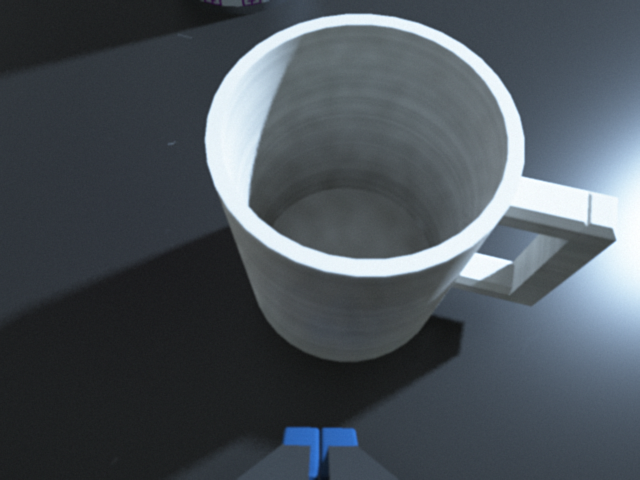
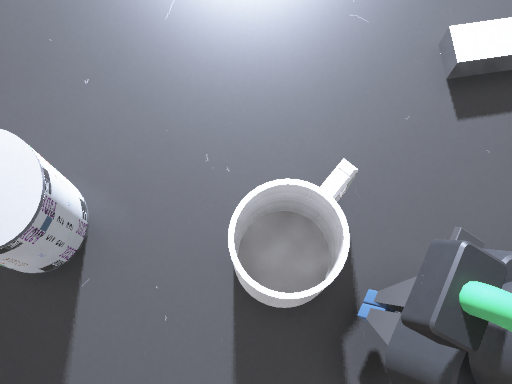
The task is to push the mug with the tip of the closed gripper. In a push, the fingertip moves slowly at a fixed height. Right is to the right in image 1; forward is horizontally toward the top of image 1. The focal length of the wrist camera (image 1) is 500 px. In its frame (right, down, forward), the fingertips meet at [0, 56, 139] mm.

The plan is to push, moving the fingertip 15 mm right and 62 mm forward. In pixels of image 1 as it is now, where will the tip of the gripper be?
[366, 239]

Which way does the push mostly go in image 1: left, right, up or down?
up

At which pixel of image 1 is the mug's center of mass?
[370, 228]

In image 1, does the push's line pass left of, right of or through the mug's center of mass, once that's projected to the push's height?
Through it

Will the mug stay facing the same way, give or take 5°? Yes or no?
Yes

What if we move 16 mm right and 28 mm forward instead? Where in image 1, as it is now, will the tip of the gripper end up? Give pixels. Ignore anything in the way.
[371, 342]
